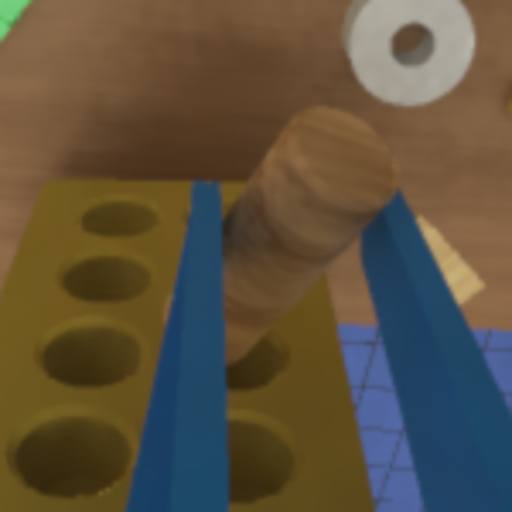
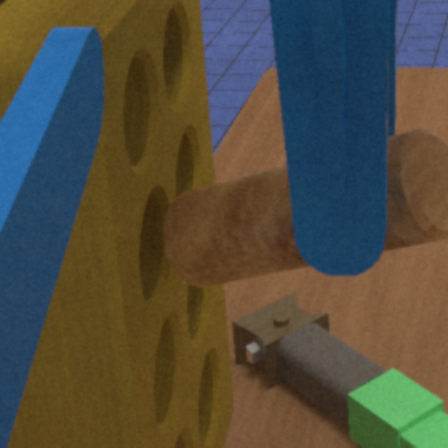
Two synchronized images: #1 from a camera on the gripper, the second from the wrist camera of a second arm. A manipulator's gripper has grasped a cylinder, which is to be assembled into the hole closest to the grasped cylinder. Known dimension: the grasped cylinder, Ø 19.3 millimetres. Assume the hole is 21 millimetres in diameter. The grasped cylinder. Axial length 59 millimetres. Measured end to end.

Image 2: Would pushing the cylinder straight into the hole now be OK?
No. Tilt the cylinder's rear end 10.2° down in the image and 30.6° away from the camera, pivoting on its tip. Move the cylinder 1 mm down in the image and 5 mm toward the camera. Then guide it straight in.
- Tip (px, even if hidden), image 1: x=207, y=325
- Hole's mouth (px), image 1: x=232, y=353
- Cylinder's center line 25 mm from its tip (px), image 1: x=257, y=264
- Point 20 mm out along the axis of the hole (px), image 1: x=235, y=272
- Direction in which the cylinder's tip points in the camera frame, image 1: [-0.35, 0.58, 0.73]
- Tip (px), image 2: x=193, y=239
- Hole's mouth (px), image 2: x=156, y=246
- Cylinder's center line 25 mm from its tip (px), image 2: x=288, y=217
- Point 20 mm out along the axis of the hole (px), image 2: x=256, y=248
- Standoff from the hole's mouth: 6 mm
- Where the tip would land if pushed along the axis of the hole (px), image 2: x=163, y=239
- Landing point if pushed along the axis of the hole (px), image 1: x=206, y=348
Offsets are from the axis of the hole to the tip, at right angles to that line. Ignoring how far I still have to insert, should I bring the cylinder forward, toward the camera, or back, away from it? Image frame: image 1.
I should bring it forward.
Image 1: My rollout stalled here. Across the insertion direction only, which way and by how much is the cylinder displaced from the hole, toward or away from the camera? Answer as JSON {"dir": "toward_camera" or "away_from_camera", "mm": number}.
{"dir": "away_from_camera", "mm": 1}
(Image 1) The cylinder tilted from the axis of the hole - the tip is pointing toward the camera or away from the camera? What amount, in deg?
25.0° away
